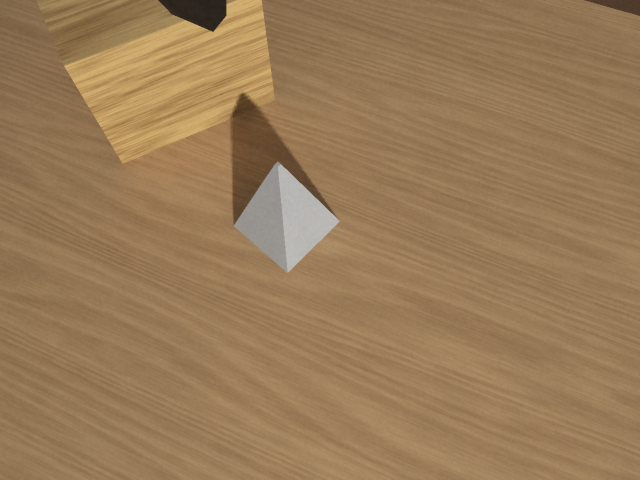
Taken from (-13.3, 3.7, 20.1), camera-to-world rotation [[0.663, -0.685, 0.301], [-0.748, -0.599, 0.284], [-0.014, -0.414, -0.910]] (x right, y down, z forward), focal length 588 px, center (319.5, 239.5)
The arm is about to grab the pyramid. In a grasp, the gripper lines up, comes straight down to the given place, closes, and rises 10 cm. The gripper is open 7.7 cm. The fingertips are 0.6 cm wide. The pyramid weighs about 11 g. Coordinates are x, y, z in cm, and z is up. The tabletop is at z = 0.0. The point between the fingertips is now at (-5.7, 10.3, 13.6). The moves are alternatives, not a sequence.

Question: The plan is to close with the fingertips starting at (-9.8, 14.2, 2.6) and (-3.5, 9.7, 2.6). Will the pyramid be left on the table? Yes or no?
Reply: Yes

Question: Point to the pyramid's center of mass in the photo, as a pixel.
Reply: (284, 210)

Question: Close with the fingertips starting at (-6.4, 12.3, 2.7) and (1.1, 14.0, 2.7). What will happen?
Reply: A finger hits the pyramid on the way in.

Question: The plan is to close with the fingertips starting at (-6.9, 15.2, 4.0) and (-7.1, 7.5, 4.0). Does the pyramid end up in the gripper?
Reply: Yes

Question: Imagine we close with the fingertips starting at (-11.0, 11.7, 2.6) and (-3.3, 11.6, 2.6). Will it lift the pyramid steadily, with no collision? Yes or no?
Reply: Yes

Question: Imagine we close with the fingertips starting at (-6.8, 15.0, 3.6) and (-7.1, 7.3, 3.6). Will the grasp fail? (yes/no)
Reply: no

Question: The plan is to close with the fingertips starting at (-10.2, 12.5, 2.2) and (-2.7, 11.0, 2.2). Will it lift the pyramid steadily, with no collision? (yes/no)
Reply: yes

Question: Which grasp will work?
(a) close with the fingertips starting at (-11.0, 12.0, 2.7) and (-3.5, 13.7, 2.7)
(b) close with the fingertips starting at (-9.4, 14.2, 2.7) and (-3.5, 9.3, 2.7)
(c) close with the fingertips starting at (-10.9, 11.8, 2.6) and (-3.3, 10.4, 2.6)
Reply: (c)

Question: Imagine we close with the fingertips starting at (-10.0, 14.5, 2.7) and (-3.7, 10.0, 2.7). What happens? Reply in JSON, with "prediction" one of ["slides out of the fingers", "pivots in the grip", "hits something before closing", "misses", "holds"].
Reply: {"prediction": "slides out of the fingers"}

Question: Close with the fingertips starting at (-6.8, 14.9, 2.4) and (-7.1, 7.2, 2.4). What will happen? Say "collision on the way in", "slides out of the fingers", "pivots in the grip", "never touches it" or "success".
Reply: success
